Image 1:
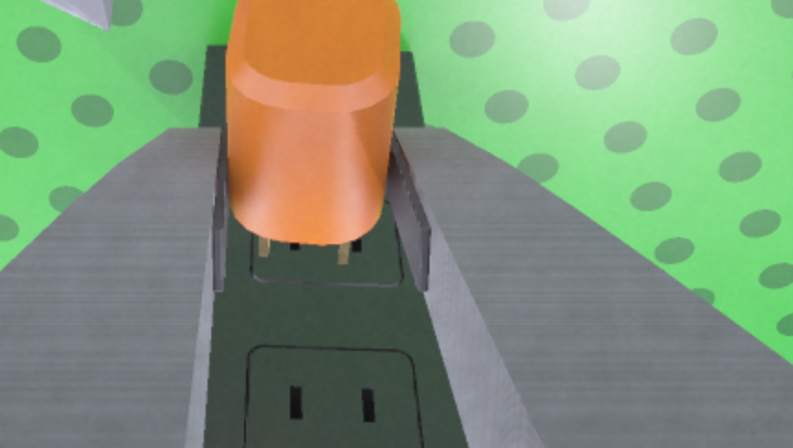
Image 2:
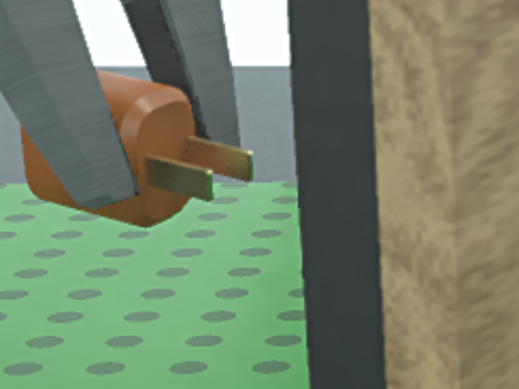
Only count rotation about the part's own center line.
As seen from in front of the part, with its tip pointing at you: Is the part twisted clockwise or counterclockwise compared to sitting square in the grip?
Counterclockwise
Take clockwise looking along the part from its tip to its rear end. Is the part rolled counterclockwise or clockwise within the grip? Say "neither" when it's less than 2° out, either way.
Counterclockwise
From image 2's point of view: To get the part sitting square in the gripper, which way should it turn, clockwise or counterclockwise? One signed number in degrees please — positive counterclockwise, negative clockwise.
-6.6
